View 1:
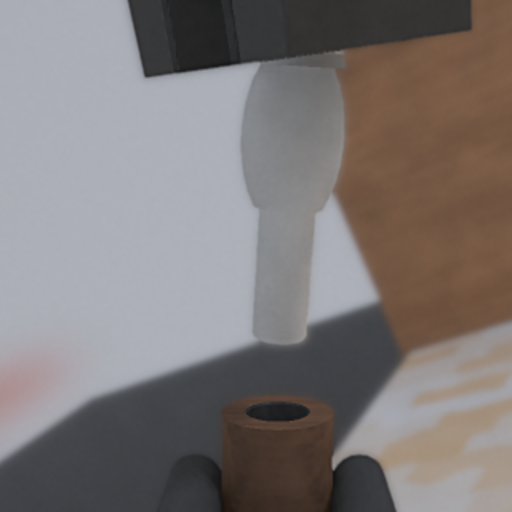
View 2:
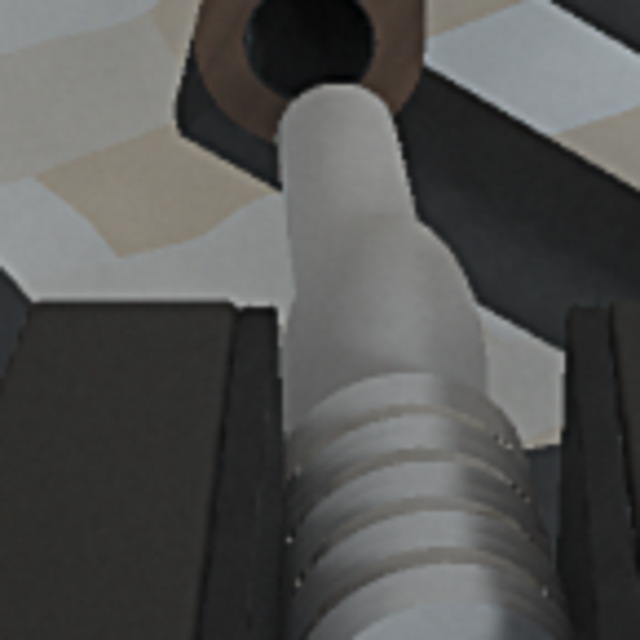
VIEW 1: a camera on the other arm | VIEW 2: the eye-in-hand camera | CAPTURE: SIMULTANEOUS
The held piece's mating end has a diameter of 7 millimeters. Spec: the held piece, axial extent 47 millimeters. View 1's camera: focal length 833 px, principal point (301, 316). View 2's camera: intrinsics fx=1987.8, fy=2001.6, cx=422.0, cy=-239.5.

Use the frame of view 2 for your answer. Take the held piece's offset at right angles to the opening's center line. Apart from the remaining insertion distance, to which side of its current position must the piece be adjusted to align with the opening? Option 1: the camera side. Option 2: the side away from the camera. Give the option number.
1
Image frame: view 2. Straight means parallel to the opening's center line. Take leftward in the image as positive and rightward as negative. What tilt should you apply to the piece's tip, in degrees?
-7°
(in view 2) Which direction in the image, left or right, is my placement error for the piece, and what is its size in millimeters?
Right, 2.2 mm
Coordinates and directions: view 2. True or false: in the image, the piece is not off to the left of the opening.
True
